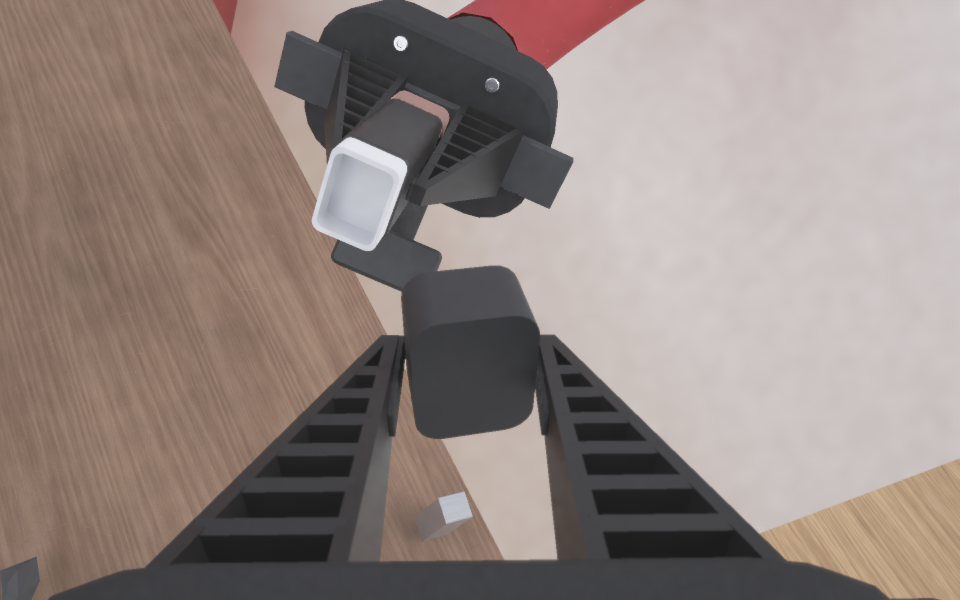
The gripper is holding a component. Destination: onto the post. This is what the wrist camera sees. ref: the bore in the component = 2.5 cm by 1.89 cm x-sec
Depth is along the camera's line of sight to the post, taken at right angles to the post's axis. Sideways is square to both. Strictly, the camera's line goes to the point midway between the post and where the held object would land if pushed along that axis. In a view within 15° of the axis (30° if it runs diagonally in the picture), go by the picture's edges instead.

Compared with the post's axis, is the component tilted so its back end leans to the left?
No
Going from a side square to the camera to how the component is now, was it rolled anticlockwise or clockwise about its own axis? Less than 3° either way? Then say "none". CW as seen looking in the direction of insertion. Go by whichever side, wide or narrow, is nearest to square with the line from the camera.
Clockwise
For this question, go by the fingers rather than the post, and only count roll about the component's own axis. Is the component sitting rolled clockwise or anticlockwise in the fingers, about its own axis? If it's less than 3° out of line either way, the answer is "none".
none
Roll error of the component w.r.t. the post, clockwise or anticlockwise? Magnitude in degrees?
Anticlockwise, 22°
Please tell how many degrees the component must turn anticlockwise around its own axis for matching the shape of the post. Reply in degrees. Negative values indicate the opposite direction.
-22
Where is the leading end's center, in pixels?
[460, 327]
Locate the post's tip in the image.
[354, 200]
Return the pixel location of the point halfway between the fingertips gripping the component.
[468, 345]
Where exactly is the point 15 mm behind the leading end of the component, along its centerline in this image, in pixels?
[474, 378]
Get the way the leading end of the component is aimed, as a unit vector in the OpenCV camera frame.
[-0.20, -0.60, 0.78]
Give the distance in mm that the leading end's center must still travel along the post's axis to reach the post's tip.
30.9 mm
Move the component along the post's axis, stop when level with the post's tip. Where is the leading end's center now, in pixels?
[480, 261]
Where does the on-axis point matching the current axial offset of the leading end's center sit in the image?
[306, 254]
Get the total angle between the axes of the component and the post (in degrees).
21°
